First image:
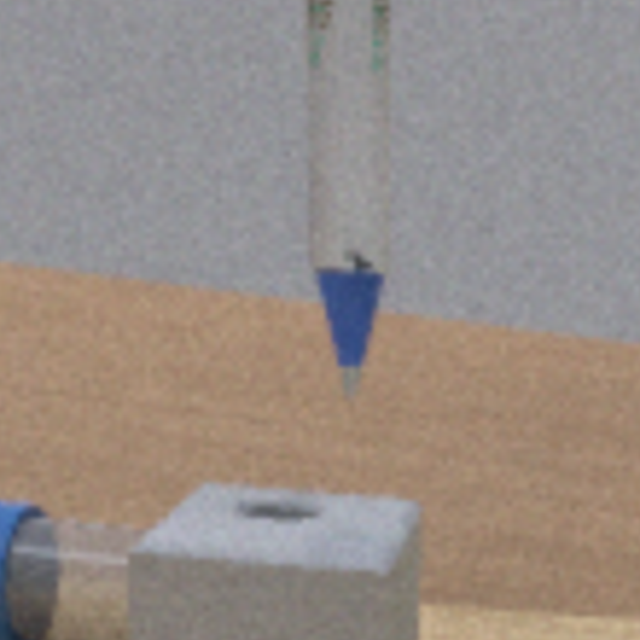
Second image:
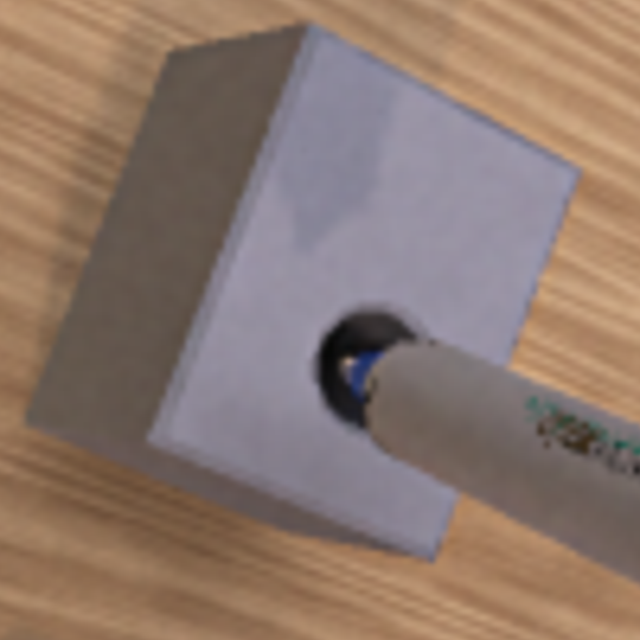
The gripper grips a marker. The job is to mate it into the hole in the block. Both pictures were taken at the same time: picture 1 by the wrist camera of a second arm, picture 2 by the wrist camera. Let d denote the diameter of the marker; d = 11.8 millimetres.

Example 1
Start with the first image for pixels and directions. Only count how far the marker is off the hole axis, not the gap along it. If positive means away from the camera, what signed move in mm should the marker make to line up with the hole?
-2 mm

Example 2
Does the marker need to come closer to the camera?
Yes.

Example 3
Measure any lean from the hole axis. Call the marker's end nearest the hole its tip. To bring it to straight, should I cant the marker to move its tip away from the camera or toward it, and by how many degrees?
Tip away from the camera, 9°
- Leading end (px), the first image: (350, 397)
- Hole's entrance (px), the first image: (276, 509)
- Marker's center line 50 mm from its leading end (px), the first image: (348, 32)
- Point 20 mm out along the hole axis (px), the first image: (278, 370)
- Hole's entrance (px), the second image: (376, 370)
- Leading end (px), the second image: (346, 365)
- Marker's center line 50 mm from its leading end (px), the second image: (579, 475)
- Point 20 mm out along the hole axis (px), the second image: (459, 375)
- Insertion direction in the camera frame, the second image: [-0.56, -0.13, 0.82]
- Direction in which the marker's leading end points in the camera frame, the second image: [-0.54, -0.29, 0.79]
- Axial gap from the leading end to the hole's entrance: 17 mm
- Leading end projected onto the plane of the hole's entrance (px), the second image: (282, 361)
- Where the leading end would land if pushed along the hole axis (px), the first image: (348, 510)

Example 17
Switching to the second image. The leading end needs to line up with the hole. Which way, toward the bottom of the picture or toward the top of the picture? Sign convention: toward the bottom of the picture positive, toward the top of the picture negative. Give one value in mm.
0
